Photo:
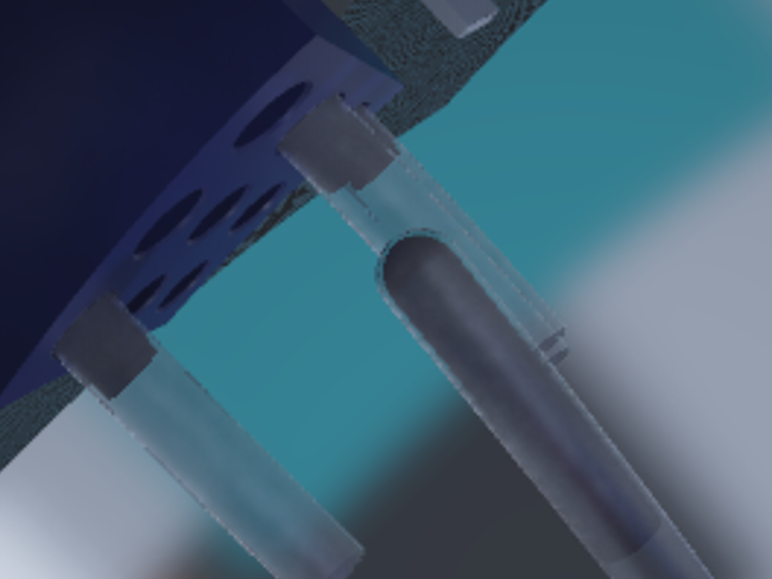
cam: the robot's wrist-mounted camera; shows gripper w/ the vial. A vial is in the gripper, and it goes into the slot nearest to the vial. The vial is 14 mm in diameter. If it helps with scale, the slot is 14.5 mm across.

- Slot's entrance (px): [272, 117]
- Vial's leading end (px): [393, 239]
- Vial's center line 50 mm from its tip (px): [589, 483]
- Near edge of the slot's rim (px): [264, 109]
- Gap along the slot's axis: 27.0 mm
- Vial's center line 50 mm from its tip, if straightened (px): [603, 472]
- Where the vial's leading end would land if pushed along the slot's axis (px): [276, 116]
